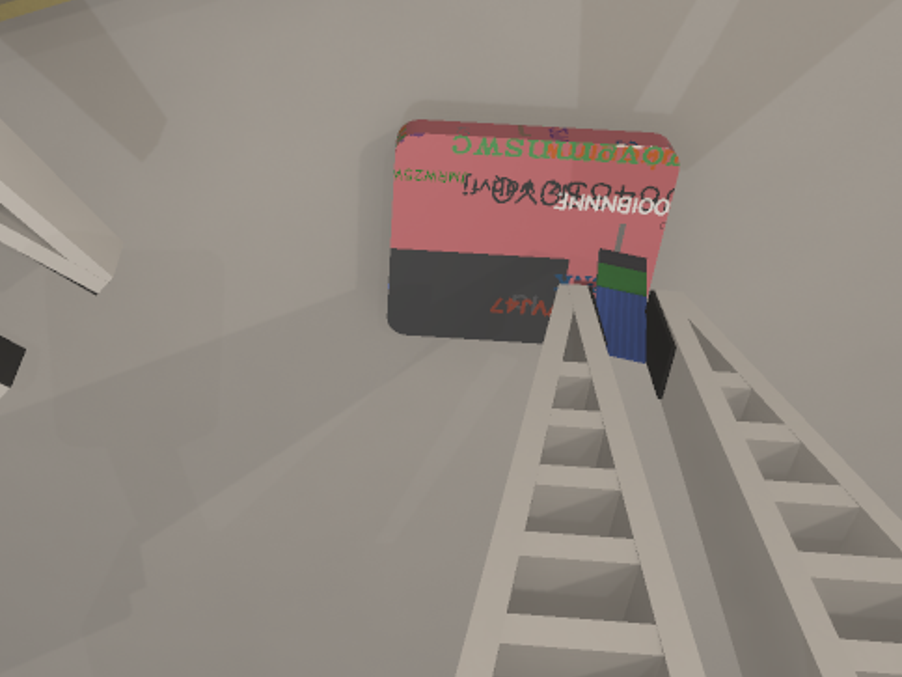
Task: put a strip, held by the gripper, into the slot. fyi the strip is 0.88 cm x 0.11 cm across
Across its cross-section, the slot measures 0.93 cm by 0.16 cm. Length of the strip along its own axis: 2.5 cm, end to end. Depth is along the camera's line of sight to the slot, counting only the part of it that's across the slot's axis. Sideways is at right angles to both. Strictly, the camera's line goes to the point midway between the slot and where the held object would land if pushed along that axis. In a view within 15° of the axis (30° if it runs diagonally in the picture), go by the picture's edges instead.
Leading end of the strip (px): (622, 255)
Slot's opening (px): (596, 285)
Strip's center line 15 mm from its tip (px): (620, 312)
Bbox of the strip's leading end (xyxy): [598, 248, 647, 262]
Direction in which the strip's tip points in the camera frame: [0.23, -0.67, 0.70]
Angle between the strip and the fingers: 15 degrees
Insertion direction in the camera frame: [0.06, -0.54, 0.84]
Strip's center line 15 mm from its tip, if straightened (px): (638, 301)
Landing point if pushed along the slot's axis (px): (612, 226)
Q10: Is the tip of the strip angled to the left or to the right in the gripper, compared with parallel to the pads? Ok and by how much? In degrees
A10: 9 degrees right
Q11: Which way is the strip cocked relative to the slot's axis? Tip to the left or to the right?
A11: Right
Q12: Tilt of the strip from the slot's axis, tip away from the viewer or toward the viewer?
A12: Toward
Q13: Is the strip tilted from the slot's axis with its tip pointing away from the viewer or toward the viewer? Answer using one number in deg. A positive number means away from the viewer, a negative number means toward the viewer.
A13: -7
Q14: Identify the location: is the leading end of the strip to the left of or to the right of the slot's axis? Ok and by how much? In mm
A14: 6.4 mm right
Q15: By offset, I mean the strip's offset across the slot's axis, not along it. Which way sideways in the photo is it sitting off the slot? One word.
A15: right
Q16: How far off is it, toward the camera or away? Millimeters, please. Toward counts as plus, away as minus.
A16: +12.6 mm
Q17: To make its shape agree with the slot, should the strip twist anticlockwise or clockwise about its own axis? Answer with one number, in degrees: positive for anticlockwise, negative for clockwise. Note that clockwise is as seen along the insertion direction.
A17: 4
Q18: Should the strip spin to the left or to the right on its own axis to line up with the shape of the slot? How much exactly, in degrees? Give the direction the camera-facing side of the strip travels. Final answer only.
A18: 4 degrees left
